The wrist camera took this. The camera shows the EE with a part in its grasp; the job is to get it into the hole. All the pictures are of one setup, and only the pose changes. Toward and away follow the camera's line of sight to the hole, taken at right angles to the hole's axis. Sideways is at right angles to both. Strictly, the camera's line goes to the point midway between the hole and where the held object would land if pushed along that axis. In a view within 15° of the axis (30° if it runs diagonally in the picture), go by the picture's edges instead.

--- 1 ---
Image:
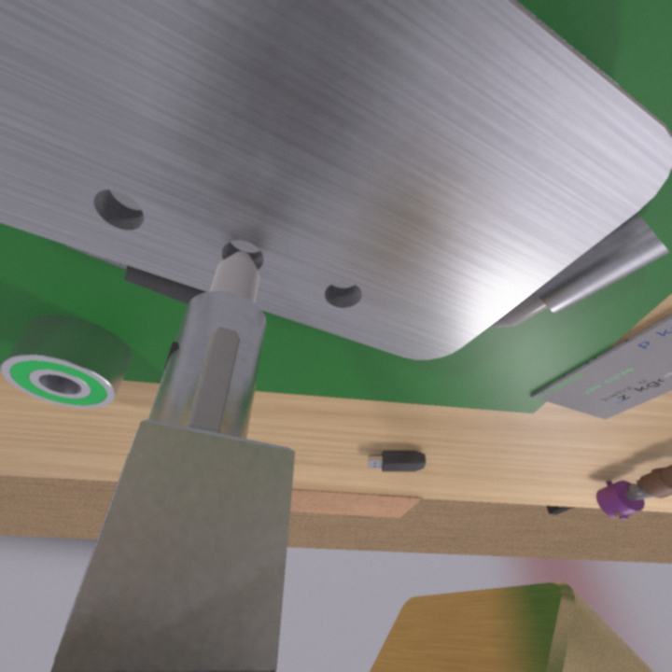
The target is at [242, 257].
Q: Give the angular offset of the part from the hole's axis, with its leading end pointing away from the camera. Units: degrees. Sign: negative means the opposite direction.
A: 0

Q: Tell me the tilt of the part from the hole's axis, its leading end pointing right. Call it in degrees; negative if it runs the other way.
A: 0

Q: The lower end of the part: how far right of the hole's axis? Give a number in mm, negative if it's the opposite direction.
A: 0.0

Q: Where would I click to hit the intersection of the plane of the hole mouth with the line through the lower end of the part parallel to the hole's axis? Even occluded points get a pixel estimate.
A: [242, 257]

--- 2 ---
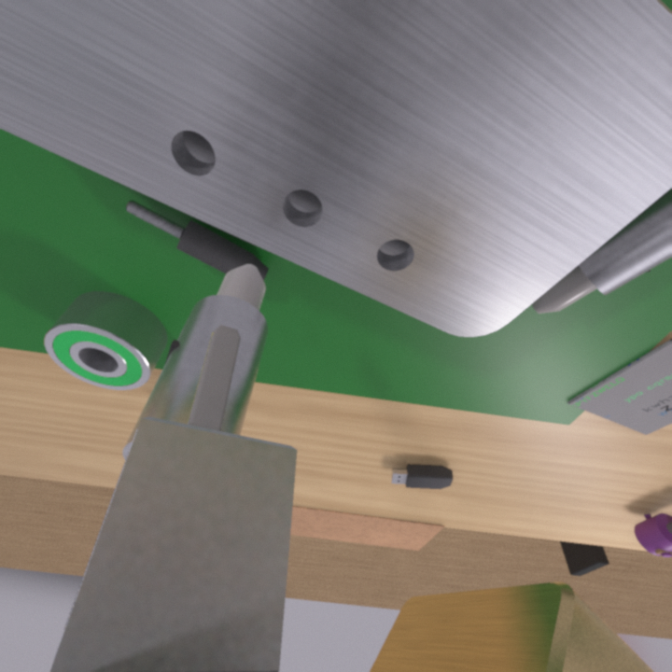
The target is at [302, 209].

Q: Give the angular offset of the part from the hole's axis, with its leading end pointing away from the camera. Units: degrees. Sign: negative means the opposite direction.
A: 0

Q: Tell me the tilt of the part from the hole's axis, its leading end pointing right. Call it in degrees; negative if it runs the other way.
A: 0

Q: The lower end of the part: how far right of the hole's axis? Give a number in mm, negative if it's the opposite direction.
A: -7.3

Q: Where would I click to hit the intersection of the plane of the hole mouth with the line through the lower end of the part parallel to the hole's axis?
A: [260, 244]

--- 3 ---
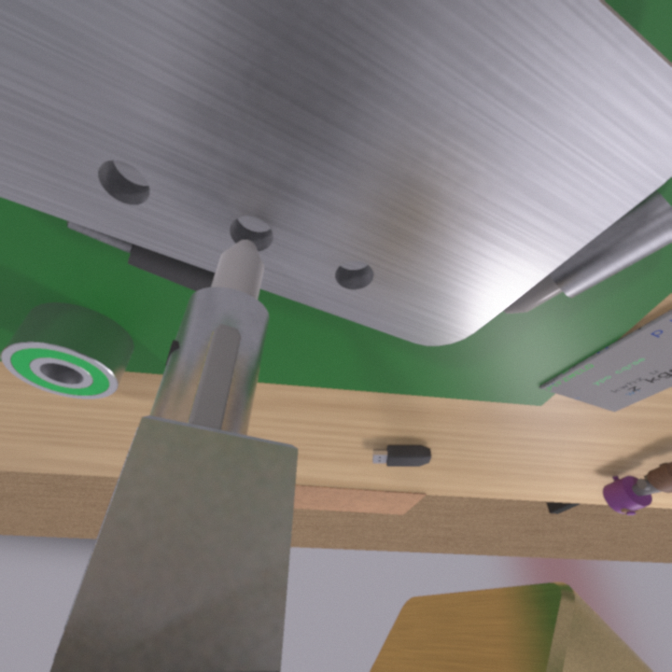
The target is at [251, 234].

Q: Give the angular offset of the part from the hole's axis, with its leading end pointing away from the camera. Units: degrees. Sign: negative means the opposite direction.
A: -6

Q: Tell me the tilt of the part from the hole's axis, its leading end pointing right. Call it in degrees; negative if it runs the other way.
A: 0

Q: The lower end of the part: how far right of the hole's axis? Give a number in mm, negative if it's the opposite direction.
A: -0.3

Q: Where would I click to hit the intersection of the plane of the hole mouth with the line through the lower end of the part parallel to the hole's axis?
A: [248, 240]

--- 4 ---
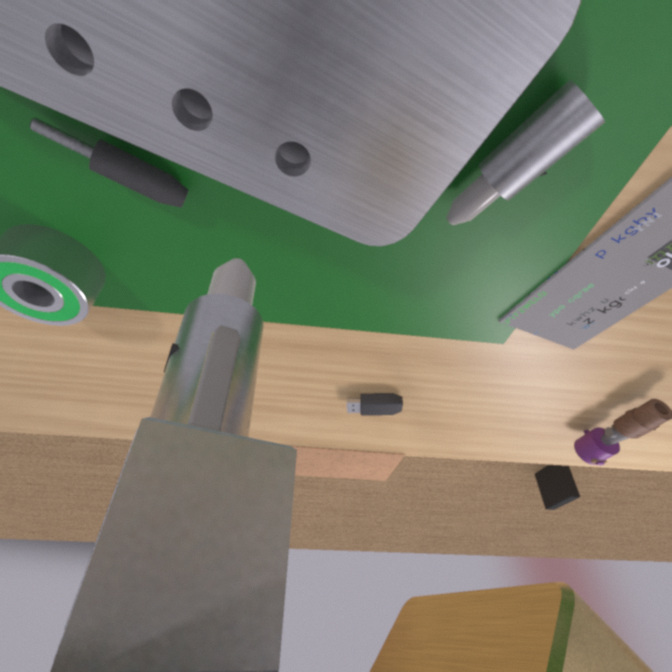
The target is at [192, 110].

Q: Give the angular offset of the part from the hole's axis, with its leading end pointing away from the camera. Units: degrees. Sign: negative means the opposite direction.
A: 3

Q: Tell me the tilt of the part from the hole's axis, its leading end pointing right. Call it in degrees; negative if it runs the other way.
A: 0

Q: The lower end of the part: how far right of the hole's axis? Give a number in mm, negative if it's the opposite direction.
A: 22.2

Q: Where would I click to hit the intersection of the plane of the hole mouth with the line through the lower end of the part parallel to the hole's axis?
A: [256, 192]

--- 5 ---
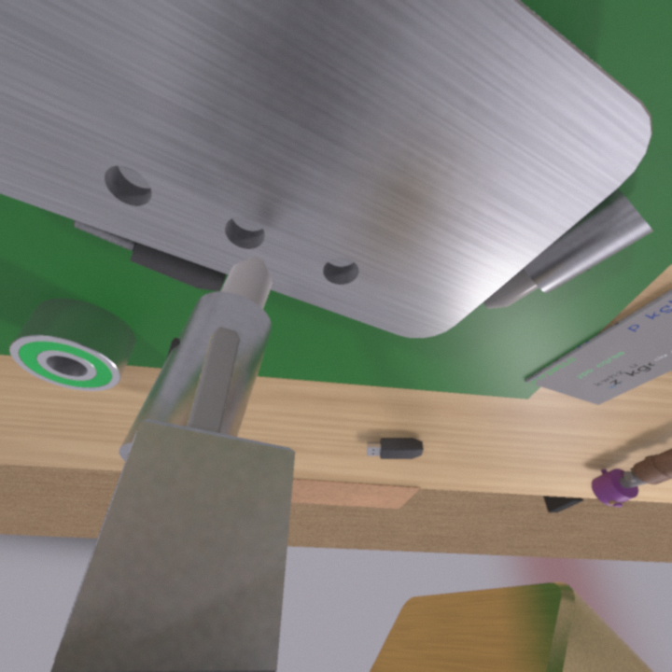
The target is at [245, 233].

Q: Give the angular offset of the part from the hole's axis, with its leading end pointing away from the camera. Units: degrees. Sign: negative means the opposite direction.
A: 0

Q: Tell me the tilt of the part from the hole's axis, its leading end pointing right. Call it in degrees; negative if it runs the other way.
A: 7

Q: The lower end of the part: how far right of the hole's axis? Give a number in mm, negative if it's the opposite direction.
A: 4.6

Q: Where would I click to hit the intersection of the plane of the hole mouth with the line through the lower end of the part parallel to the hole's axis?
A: [262, 240]

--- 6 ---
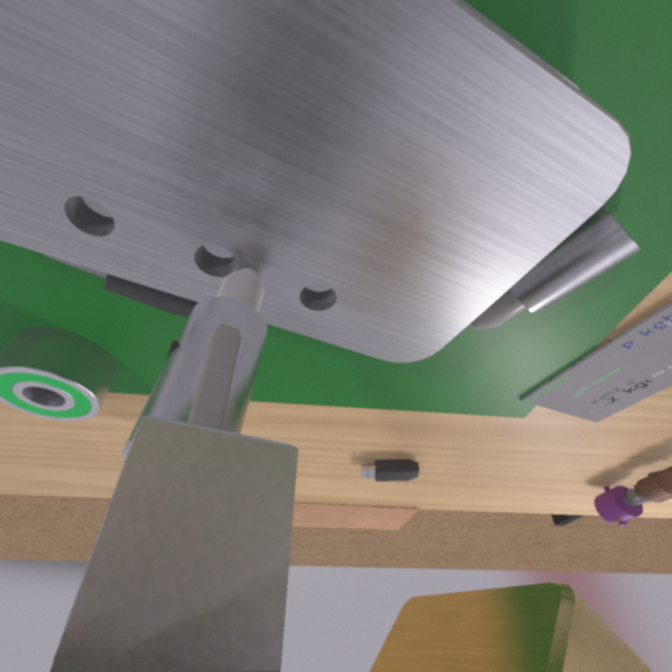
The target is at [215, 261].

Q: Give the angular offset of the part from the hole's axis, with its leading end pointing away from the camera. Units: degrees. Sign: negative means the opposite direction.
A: 4

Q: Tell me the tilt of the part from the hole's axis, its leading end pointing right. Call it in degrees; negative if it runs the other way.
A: 5

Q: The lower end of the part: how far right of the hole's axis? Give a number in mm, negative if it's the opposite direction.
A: 8.3

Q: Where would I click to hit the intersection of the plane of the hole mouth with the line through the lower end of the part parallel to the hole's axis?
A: [249, 273]

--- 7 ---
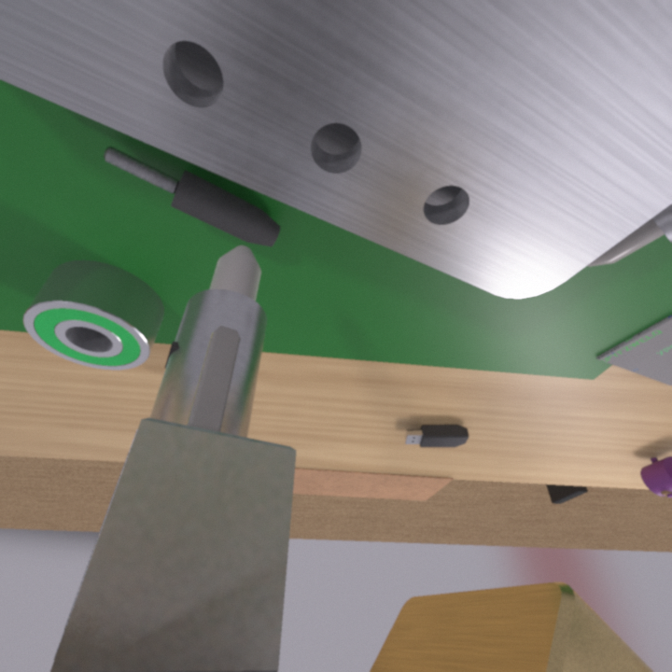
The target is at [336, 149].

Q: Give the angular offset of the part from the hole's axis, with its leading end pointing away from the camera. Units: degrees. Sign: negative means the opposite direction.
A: -2

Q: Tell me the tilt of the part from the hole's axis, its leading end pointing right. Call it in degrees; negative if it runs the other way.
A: 1

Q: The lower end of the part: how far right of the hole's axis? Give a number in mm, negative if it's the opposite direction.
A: -15.8

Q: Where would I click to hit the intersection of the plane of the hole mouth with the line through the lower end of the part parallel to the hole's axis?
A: [246, 241]
